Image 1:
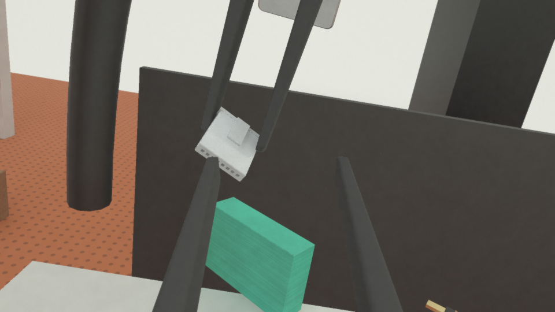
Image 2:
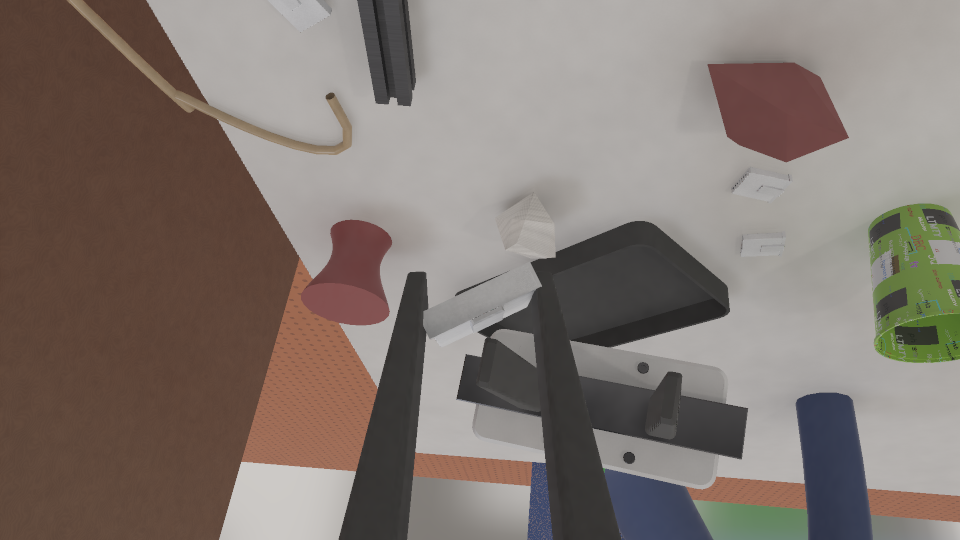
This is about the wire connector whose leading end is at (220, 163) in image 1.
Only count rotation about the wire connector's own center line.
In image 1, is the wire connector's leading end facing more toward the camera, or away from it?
toward
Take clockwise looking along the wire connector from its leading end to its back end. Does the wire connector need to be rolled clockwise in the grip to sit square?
no
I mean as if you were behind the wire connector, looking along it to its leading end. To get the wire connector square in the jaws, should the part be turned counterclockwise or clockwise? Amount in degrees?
25° clockwise
